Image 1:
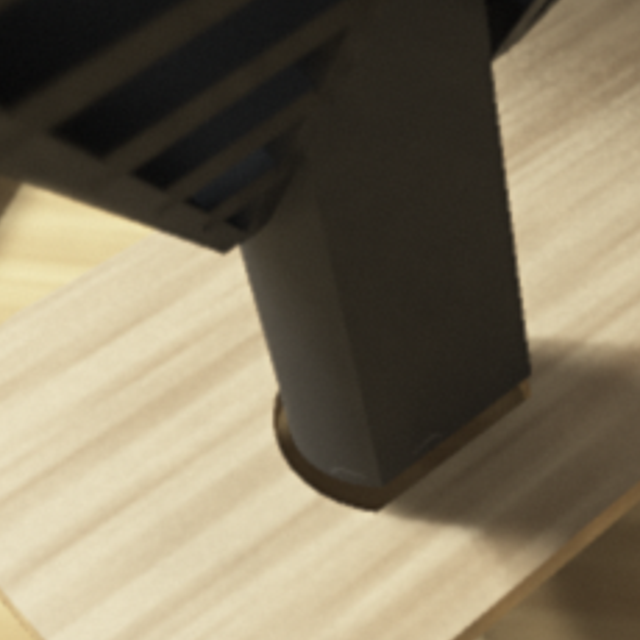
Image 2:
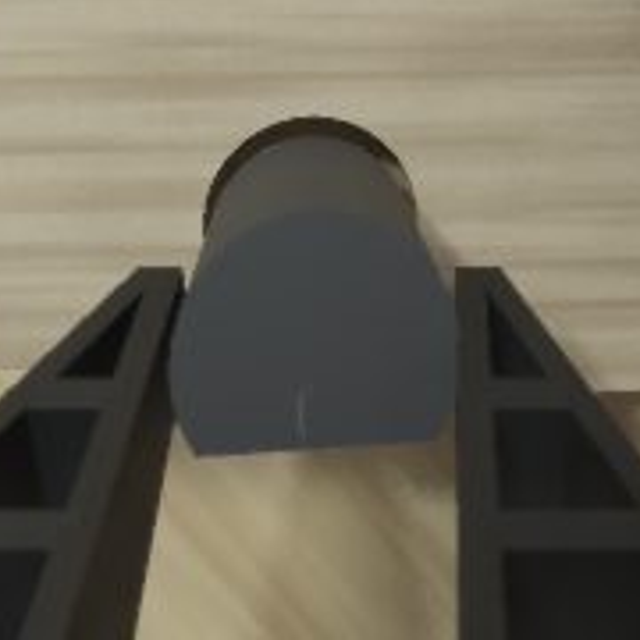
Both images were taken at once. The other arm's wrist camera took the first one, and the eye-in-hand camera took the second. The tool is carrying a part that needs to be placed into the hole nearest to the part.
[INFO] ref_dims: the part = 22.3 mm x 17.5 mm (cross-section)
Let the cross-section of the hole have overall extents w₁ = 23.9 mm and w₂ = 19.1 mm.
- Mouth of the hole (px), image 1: (403, 408)
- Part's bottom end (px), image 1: (411, 399)
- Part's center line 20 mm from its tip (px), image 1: (374, 215)
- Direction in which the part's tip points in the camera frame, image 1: [0.12, 0.76, 0.64]
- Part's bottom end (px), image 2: (311, 240)
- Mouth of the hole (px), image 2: (311, 222)
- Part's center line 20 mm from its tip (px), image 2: (313, 289)
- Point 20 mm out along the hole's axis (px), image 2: (309, 306)
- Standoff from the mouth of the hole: 2.2 mm
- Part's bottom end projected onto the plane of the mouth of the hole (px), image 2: (311, 232)
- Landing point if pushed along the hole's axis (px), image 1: (412, 414)
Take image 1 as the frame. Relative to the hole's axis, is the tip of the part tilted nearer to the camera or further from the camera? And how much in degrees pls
Nearer, 8.9°
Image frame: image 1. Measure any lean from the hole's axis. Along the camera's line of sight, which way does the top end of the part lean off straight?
Away from the camera
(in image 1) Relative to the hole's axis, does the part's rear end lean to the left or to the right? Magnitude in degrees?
Left, 5.9°
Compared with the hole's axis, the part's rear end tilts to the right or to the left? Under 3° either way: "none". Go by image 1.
Left
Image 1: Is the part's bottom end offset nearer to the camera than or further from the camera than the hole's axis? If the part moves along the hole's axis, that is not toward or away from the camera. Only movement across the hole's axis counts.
Nearer
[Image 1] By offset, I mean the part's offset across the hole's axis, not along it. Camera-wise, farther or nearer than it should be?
Nearer
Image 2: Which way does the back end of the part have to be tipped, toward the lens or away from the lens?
Away from the lens
